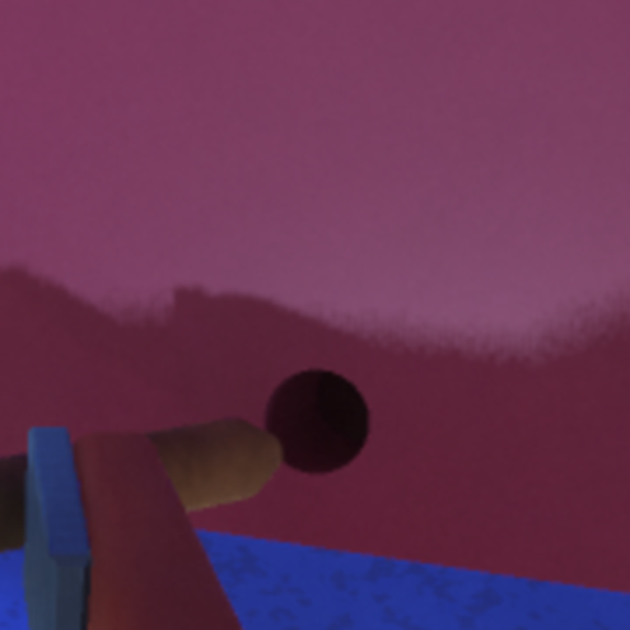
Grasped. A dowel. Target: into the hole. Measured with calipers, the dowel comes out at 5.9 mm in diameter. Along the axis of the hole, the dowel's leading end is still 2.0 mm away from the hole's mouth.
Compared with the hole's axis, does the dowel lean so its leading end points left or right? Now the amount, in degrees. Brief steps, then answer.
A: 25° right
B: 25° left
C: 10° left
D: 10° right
Leading end at x=264, y=452
20 mm back along its center line: x=84, y=488
If it were straight, that would be at x=206, y=485
The difference has a component of 129.9 px left
At about 15.28 px/mm, that's 129.9 / 15.28 = 8.5 mm
Its back end leans asin(8.5 / 20) = 25° that way, so its leading end points right
So: A

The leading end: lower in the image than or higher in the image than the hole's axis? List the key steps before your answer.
Leading end at x=264, y=452, hole at x=316, y=421
Gap along the axis ≈ 2.0 mm
Pushed straight in, it lands at x=269, y=450
Its miss has a component of 29.8 px down in the image
Scale that way ≈ 13.64 px/mm
Offset = 29.8 / 13.64 = 2.2 mm
So: lower

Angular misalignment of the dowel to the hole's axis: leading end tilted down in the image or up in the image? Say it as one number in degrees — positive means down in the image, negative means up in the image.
-2
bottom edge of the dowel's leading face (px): x=264, y=473
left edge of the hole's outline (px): x=263, y=420
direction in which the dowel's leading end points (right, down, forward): [0.71, -0.11, 0.69]
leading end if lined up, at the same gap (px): x=311, y=424
